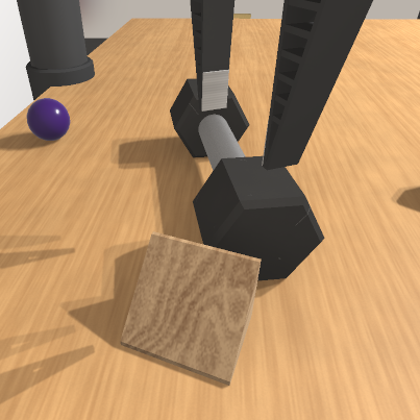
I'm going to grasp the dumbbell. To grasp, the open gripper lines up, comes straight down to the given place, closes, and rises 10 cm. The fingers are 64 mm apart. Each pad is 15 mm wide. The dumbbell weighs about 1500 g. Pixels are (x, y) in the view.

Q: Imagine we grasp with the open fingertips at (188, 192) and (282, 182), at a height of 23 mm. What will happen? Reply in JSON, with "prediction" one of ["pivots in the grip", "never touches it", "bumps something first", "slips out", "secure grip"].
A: {"prediction": "pivots in the grip"}
